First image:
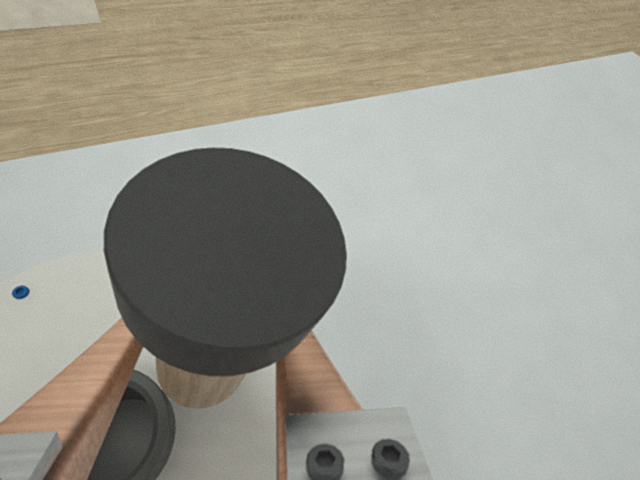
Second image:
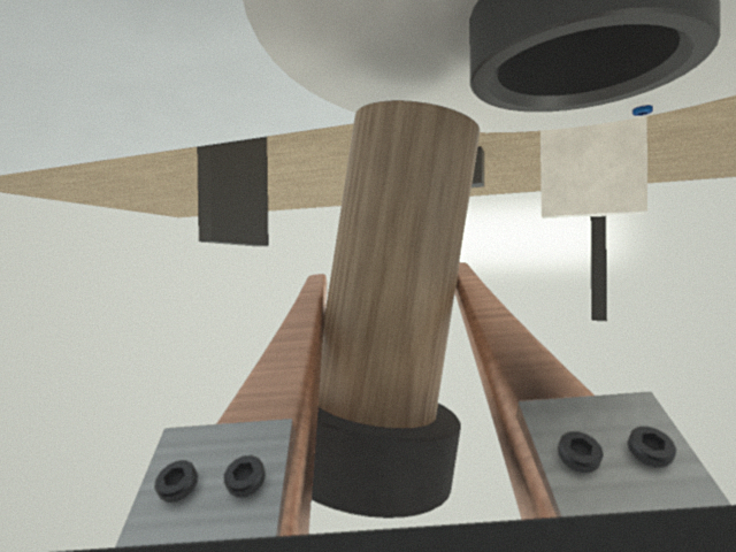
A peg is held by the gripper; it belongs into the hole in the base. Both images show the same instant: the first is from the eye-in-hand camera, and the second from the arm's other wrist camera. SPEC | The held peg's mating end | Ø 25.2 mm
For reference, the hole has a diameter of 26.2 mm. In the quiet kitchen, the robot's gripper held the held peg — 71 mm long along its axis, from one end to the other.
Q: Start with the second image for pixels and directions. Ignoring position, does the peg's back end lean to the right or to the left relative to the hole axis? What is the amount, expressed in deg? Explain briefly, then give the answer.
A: Tip at (416, 125)
50 mm back along its center line: (379, 370)
If it were straight, that would be at (419, 373)
The difference has a component of 38.3 px to the left
At about 4.86 px/mm, that's 38.3 / 4.86 = 7.9 mm
Its back end leans asin(7.9 / 50) = 9° that way, so its tip points to the right
=> Left, 9°
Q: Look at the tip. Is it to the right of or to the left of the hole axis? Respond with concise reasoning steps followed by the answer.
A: Tip at (416, 125), hole at (581, 74)
Gap along the axis ≈ 2.2 mm
Pushed straight in, it lands at (416, 114)
Its miss has a component of 164.4 px to the left
Scale that way ≈ 5.75 px/mm
Offset = 164.4 / 5.75 = 28.6 mm
=> Left
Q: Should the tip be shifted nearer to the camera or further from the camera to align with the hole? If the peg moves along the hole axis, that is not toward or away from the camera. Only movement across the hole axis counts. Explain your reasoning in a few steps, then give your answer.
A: The second image: tip at (416, 125), hole at (581, 74)
The first image: tip at (202, 362), hole at (98, 434)
Let g be the gap along the axis, d the offset away from the second image's camera, and s the offset to the right in the second image
s ≈ -28.6 mm
In the second image it looks 4.0 mm out along the axis: 0.93 g + 0.36 d + 0.06 s = 4.0
In the first image it looks -25.2 mm across the axis (down is positive): -0.81 d + 0.58 s = -25.2
Solving: g = 2.0 mm, d = 10.6 mm
=> Nearer
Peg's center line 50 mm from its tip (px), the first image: (222, 290)
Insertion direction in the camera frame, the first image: [-0.15, 0.53, 0.83]
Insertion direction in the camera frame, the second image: [-0.01, -1.00, -0.01]
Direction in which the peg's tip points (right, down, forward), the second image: [0.15, -0.99, -0.01]
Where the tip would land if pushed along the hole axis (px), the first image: (203, 364)
